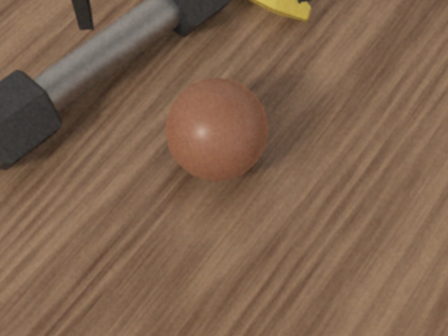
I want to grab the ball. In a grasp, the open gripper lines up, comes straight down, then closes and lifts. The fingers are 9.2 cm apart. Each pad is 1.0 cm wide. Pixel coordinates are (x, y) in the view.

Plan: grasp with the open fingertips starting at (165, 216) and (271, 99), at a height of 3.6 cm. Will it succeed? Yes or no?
No
